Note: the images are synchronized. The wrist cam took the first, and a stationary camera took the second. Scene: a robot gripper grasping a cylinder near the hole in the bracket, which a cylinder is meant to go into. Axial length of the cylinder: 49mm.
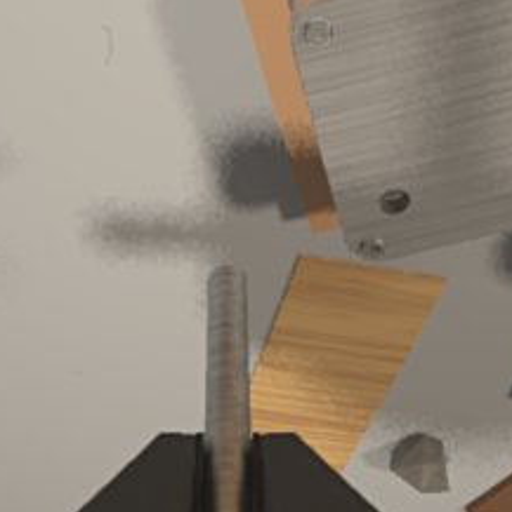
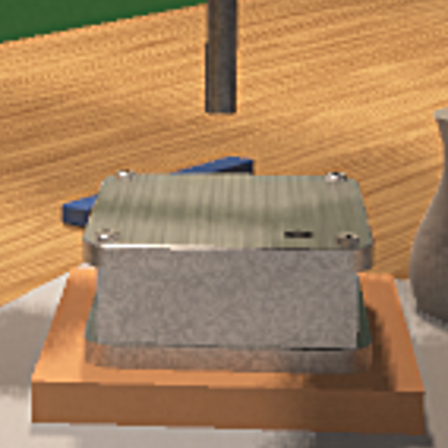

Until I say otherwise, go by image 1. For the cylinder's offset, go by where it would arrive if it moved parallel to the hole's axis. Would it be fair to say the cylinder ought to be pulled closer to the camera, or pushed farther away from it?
pushed
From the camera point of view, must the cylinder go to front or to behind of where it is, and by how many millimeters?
To behind, 12.1 mm
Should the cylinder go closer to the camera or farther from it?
Farther
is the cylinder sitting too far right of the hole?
no
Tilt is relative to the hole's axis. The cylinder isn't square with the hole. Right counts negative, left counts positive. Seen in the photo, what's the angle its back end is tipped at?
-1.9°
